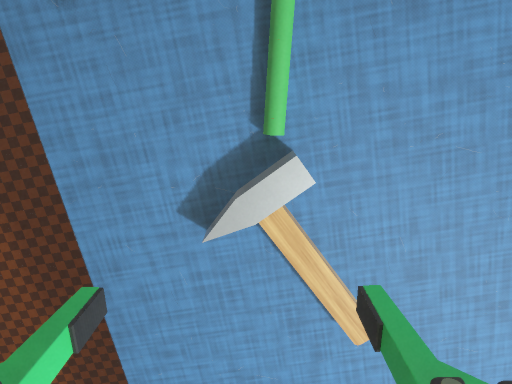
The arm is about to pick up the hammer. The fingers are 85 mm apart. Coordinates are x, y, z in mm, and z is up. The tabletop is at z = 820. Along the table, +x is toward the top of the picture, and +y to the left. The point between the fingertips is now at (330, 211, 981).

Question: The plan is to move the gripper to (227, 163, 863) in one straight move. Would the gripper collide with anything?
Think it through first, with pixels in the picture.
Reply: Path of the gripper's tip: (230, 298) to (308, 324)
Height above the table: 161 mm to 43 mm
Nothing is in the way.
Answer: No.
